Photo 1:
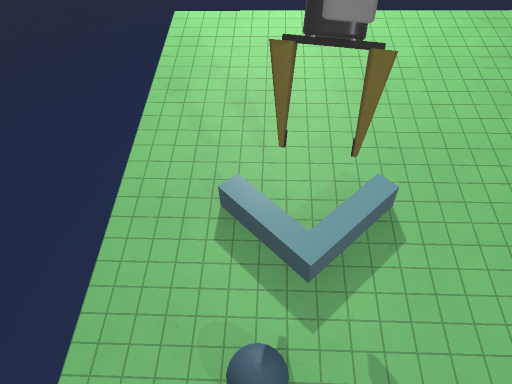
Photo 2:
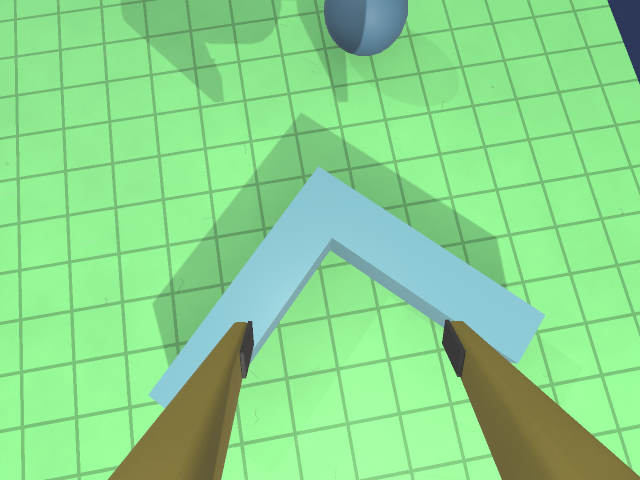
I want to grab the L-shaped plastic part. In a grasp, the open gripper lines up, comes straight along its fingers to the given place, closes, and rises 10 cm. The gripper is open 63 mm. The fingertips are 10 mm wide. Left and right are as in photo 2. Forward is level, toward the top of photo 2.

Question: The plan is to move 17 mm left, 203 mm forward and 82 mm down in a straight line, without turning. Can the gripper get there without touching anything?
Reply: No
